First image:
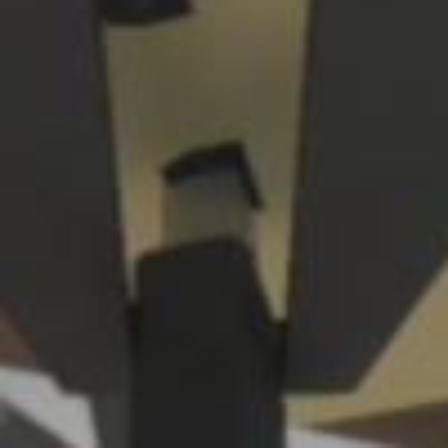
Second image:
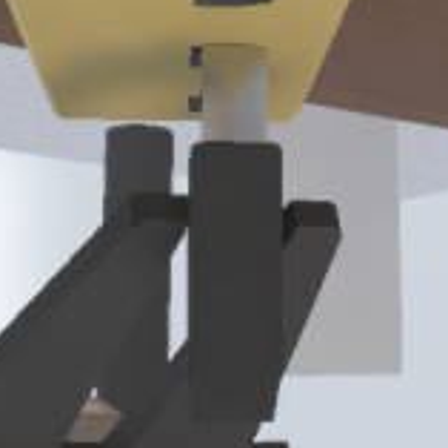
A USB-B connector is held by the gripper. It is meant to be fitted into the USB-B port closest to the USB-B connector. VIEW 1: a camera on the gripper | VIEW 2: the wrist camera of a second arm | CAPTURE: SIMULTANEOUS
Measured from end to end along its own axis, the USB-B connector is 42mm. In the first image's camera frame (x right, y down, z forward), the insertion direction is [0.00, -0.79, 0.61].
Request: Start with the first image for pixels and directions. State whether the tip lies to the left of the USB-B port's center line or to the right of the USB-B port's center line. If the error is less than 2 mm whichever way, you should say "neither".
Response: neither
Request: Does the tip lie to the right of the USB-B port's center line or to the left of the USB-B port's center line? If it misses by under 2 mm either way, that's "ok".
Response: ok
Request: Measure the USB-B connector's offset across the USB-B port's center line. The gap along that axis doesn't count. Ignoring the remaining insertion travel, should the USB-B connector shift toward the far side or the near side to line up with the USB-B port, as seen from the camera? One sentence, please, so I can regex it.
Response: It should shift toward the near side.
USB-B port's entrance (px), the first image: (210, 184)
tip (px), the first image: (208, 206)
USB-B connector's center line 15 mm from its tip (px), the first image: (209, 323)
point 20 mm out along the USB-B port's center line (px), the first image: (212, 342)
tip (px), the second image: (233, 52)
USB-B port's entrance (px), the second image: (224, 57)
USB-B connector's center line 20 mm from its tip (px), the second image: (233, 224)
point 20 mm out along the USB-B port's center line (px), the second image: (224, 226)
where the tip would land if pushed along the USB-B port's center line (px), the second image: (233, 51)
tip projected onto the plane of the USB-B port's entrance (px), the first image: (208, 205)
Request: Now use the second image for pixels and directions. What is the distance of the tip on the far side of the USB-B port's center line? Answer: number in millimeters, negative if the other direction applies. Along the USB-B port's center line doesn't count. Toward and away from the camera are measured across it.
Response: -2.3
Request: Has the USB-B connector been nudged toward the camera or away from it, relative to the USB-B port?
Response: Toward it
